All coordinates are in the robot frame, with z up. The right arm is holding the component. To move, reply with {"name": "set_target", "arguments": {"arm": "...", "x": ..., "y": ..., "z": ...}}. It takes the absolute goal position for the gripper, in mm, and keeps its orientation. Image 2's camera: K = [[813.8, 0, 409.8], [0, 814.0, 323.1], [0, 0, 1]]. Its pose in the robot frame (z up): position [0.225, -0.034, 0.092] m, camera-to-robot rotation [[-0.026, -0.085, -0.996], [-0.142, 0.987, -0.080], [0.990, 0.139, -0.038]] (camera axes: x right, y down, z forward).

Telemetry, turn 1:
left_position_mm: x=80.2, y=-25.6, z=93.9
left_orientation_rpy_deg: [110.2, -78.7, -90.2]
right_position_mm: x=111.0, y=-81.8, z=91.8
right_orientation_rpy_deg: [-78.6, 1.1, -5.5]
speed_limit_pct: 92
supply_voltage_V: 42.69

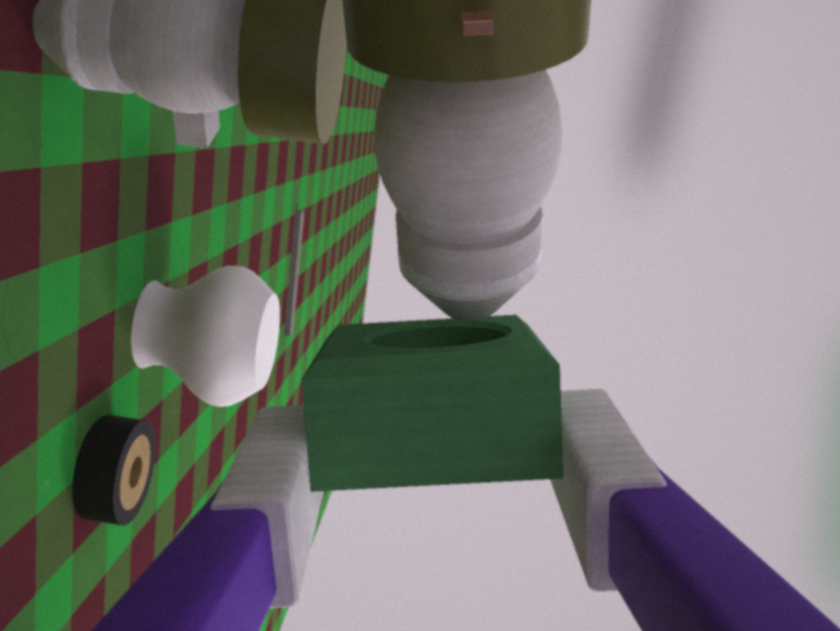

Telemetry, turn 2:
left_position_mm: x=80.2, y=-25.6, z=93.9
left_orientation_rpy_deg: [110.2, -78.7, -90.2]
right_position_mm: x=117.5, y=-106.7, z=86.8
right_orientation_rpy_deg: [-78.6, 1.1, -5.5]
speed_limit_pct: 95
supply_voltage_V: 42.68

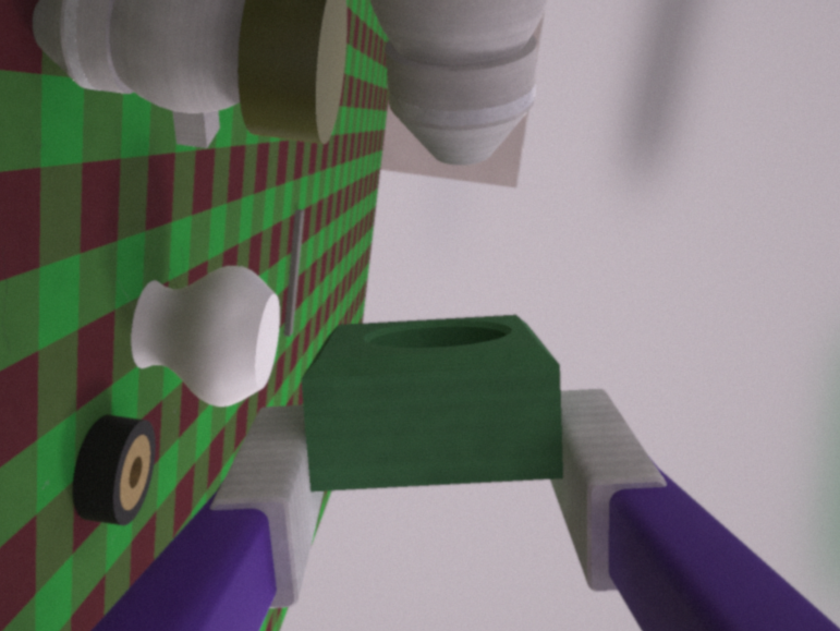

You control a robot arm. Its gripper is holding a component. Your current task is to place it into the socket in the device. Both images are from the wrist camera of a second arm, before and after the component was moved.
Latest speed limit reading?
95%
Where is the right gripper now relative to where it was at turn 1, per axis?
x=6.5, y=-24.9, z=-5.0
